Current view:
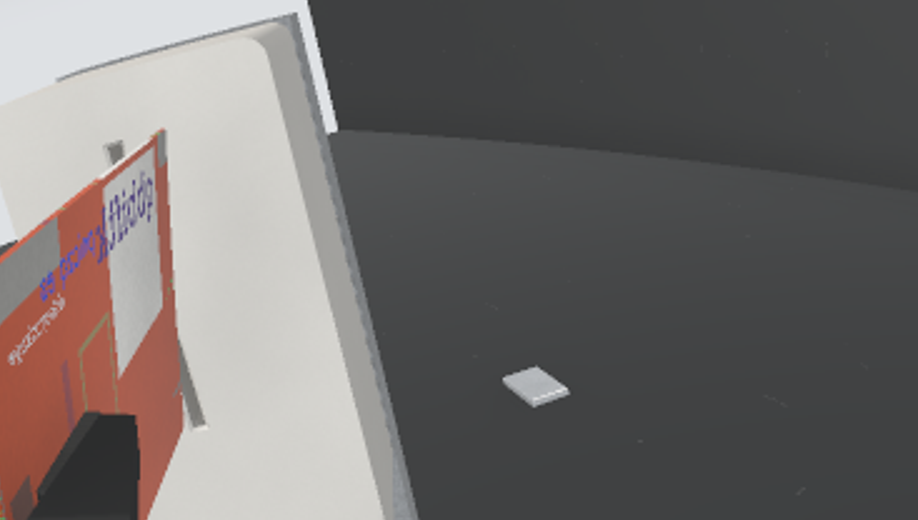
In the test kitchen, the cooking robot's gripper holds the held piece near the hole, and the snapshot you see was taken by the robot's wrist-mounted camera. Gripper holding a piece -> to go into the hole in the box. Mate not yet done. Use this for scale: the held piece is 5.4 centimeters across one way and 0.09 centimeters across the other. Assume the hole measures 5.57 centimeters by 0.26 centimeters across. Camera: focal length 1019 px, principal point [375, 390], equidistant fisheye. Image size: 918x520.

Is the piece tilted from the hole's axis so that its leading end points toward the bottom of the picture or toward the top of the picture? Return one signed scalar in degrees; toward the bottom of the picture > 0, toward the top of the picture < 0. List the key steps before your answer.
Leading end at [171, 283]
50 mm back along its center line: [97, 404]
If it were straight, that would be at [97, 404]
The difference has a component of 0.0 px toward the top of the picture
At about 7.2 px/mm, that's 0.0 / 7.2 = 0.0 mm
Its back end leans asin(0.0 / 50) = 0° that way
So: 0
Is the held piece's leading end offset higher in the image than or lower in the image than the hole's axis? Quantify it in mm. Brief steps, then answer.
Leading end at [171, 283], hole at [156, 292]
Gap along the axis ≈ 8.2 mm
Pushed straight in, it lands at [180, 269]
Its miss has a component of 22.3 px toward the top of the picture
Scale that way ≈ 5.28 px/mm
Offset = 22.3 / 5.28 = 4.2 mm
So: 4.2 mm higher
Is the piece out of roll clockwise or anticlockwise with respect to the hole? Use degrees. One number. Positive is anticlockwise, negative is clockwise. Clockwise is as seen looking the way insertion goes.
-13
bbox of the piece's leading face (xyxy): [160, 136, 184, 418]
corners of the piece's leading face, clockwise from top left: [160, 137], [166, 136], [184, 418], [179, 418]
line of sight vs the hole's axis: 22 degrees
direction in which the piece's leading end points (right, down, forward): [0.01, -0.40, 0.92]
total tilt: 0 degrees
